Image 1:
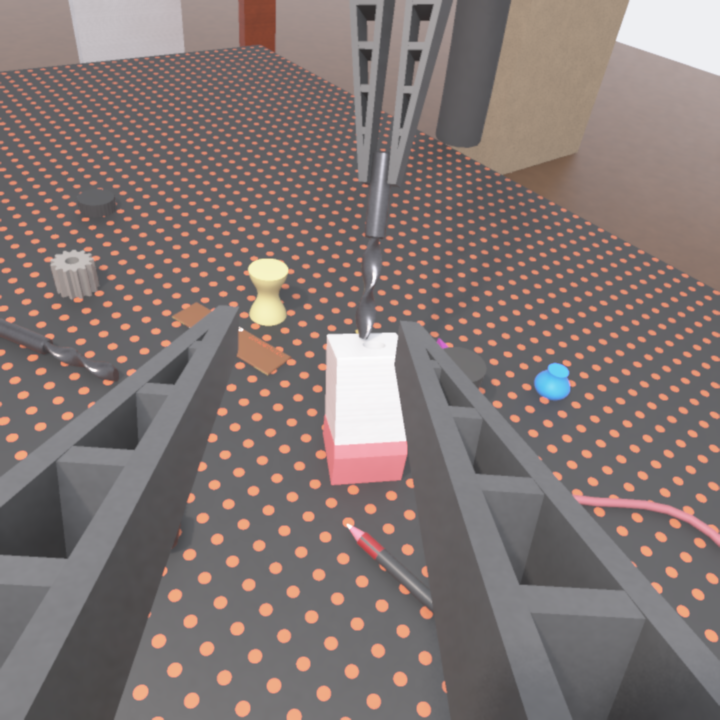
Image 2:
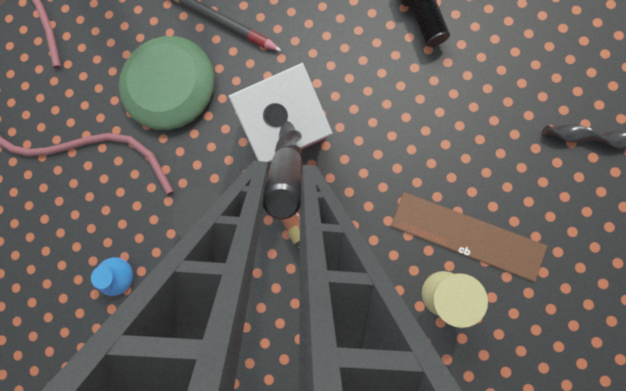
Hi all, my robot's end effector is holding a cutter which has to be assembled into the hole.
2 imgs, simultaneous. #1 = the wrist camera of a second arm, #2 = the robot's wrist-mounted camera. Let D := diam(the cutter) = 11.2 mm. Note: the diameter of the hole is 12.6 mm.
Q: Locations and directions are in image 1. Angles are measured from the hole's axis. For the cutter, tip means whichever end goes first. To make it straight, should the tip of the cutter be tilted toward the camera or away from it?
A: The tip should be tilted 9° away from the camera.

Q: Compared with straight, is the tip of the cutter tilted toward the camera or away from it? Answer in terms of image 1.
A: The tip is tilted 9° toward the camera.

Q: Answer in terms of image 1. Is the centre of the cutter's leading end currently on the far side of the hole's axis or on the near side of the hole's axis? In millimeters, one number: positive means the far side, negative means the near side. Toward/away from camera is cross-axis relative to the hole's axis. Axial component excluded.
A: 9

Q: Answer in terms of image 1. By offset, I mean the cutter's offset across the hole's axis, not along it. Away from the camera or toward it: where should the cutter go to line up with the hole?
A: Toward it

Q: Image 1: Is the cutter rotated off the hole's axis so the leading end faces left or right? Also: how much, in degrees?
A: 4 deg left

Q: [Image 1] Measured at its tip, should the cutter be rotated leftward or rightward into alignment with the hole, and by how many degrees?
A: Rightward, 4°

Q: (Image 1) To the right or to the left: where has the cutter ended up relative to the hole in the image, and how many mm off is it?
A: To the left, 6 mm

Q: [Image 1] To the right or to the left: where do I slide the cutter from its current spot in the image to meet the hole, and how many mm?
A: To the right, 6 mm

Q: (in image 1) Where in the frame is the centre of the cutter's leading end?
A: [363, 337]

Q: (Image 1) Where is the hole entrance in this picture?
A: [374, 345]

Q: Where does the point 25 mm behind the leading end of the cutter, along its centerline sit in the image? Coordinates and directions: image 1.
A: [368, 292]

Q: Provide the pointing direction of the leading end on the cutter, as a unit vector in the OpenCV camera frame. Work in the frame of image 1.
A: [-0.11, 0.97, 0.21]

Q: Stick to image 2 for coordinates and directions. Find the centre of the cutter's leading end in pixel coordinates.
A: [290, 131]

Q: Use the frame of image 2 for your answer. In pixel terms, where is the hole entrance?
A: [275, 115]

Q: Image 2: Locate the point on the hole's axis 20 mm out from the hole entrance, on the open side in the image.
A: [274, 116]

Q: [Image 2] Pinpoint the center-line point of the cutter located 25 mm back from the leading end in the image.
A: [289, 143]

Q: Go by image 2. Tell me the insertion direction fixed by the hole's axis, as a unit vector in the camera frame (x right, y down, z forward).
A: [-0.06, -0.18, 0.98]

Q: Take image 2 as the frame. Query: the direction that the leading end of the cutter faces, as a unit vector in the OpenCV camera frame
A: [-0.02, -0.35, 0.94]

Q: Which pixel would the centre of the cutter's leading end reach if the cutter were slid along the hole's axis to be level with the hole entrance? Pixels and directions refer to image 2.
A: [290, 131]

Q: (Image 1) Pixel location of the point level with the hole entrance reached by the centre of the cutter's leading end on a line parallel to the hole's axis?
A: [363, 339]

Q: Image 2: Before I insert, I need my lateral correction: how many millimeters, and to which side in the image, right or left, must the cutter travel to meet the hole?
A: 8 mm, left

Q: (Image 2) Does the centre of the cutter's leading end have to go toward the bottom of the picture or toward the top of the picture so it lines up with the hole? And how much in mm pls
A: 8 mm up

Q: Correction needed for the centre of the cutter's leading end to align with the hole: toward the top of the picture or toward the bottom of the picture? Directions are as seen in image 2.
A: up
